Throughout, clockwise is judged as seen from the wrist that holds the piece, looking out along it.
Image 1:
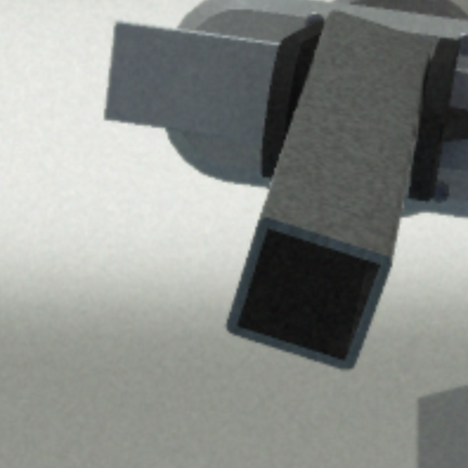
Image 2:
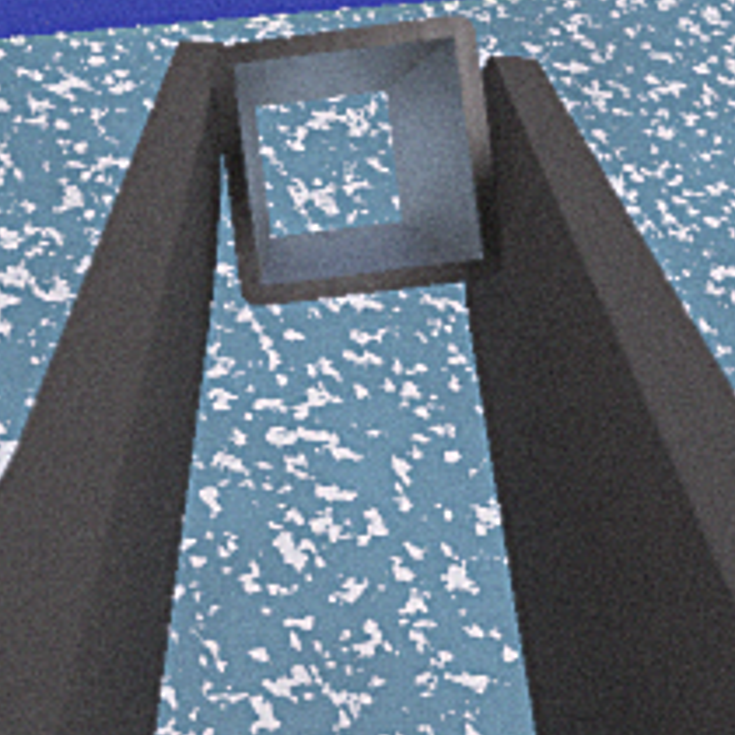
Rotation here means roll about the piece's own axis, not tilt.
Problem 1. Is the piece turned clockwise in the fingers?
No

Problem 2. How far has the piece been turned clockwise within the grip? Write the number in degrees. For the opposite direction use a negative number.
-10.2
